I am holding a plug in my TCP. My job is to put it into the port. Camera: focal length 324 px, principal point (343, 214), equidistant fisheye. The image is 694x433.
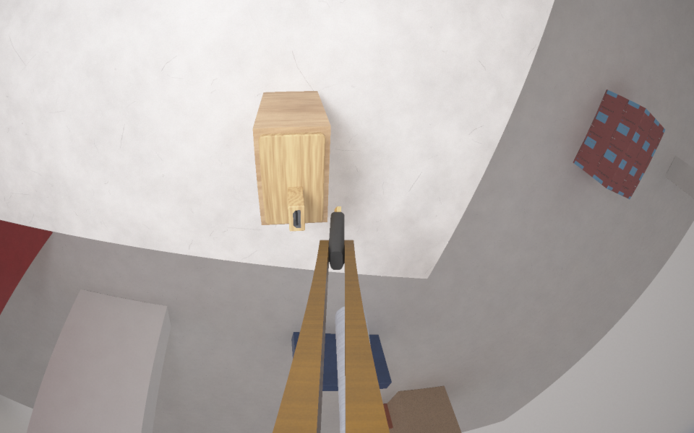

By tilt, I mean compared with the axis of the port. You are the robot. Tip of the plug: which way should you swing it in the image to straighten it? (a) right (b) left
b
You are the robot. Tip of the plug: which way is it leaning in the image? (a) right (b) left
a
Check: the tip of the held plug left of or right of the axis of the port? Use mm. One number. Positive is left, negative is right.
-27.0
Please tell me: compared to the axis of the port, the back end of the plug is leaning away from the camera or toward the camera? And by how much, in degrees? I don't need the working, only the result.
6° toward
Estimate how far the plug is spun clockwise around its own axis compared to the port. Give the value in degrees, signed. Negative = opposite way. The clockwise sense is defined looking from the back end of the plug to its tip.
-3
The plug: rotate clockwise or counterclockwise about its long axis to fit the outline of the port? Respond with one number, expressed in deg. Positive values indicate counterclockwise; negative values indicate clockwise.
-3
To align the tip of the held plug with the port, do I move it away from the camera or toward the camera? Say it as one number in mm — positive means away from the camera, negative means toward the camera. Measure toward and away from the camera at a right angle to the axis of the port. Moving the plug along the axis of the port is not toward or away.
2.2
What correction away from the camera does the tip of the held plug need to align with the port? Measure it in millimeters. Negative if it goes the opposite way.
2.2
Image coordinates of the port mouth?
(296, 219)
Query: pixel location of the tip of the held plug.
(337, 215)
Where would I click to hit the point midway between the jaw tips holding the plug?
(336, 246)
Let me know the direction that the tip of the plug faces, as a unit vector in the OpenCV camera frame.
[0.00, -0.50, 0.87]
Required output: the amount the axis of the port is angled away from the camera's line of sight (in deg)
36
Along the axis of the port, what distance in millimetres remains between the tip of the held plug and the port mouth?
6.2 mm
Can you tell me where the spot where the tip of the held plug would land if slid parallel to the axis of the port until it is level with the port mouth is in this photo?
(336, 210)
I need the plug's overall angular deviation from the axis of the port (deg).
11
